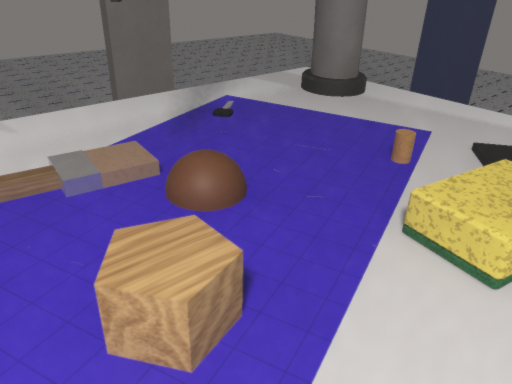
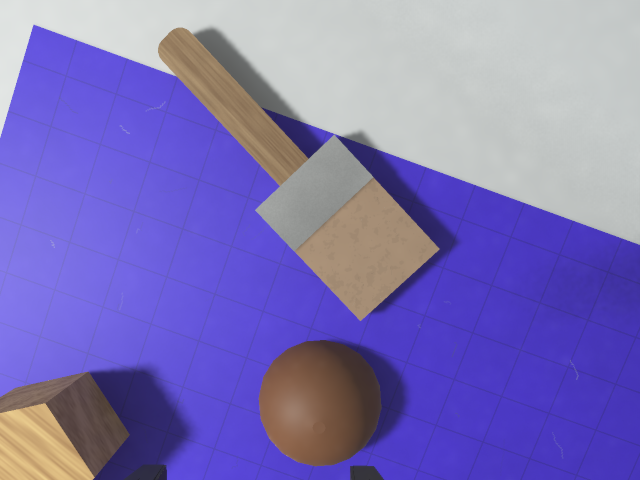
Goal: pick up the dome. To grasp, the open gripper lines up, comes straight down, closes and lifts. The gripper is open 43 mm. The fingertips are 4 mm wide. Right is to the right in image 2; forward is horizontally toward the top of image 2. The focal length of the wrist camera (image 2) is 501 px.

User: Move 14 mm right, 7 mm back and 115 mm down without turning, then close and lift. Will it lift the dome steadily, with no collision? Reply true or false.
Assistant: false

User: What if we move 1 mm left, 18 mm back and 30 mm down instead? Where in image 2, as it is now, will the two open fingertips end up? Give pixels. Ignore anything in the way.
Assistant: (199, 474) and (343, 475)
